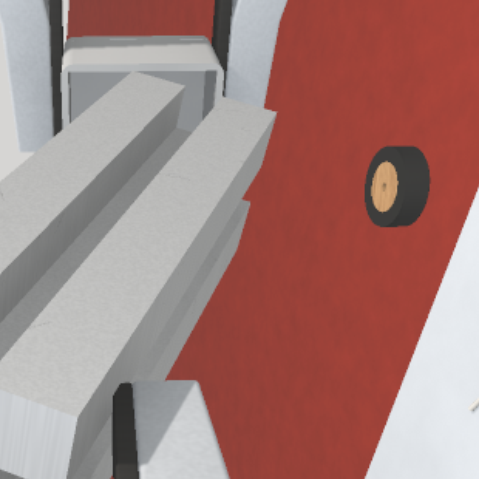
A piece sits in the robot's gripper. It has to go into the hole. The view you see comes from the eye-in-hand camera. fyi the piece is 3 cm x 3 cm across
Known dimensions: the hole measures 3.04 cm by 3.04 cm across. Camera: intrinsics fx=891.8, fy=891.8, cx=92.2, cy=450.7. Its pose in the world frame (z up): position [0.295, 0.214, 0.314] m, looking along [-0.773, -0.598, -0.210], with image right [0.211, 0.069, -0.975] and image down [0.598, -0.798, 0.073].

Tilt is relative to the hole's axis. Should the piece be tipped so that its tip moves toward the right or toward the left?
Its tip should move toward the left.

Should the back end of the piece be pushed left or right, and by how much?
Right, 20°

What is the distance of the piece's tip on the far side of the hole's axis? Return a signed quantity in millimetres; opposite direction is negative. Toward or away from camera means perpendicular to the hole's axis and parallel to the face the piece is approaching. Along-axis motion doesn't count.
3.4

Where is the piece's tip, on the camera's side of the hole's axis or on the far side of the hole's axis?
Far side

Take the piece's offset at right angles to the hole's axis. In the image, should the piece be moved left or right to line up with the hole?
Left

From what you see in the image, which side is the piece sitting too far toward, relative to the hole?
The right

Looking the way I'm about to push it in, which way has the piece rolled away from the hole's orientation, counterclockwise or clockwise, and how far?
Clockwise, 10°.

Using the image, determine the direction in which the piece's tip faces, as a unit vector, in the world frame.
[-0.84, 0.04, -0.54]

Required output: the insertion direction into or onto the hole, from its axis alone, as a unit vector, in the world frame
[-0.98, 0.00, -0.21]
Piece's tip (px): (187, 163)
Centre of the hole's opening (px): (140, 146)
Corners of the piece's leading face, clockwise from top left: (133, 70), (277, 112), (236, 249), (108, 208)
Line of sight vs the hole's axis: 18°
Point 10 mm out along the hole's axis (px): (143, 162)
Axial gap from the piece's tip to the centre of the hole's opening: 7.5 mm
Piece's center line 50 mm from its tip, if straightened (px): (213, 268)
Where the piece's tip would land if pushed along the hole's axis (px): (183, 151)
